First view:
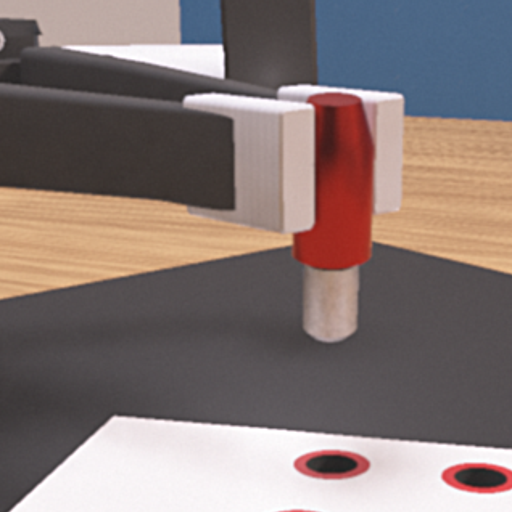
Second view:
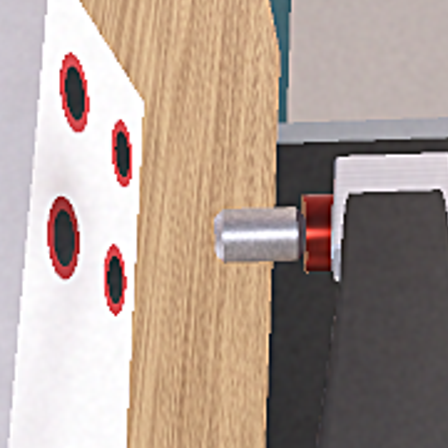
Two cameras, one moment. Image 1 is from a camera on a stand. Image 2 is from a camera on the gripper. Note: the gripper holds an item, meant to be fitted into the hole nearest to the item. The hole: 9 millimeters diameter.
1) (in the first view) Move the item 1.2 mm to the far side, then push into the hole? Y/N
No. Tilt the item's rear end 9 degrees to the far side, pivoting on its leading end. Then make that move, and guide it straight in.

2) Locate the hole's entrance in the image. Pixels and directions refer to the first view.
x=331, y=464

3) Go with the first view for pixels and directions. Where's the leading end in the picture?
x=329, y=333

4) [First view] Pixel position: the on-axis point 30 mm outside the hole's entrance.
x=332, y=293

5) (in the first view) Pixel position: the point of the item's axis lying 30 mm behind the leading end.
x=333, y=155

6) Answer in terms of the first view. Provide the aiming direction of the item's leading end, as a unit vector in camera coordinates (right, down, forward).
[-0.01, 0.89, 0.45]

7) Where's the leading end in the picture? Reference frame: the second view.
x=215, y=236

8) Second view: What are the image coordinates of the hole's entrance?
x=63, y=238

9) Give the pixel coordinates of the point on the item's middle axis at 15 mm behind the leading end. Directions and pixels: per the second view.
x=310, y=233

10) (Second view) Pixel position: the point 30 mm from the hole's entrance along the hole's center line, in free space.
x=255, y=231

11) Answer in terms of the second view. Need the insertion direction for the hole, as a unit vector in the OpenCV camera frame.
[-1.00, 0.04, -0.02]

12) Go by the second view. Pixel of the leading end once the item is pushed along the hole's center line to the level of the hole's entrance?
x=66, y=241

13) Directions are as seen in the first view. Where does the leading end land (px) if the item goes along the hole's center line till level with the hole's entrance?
x=328, y=466
